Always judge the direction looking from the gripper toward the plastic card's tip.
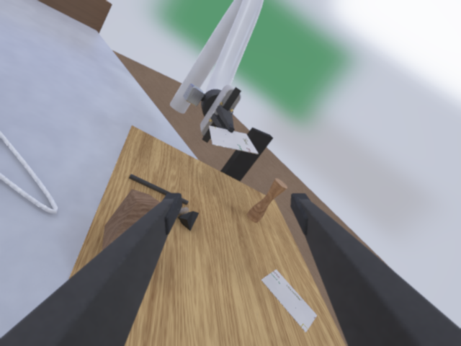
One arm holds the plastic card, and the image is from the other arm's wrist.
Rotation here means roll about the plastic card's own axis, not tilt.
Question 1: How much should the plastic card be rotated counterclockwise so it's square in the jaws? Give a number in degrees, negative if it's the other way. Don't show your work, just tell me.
+20
